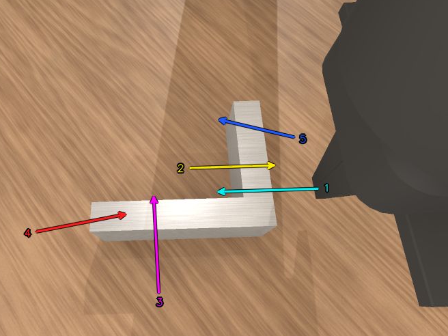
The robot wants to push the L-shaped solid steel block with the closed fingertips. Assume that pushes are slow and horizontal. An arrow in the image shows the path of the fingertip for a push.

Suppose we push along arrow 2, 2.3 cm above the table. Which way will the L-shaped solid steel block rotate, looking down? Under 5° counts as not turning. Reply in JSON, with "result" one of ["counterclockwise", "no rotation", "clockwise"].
{"result": "clockwise"}
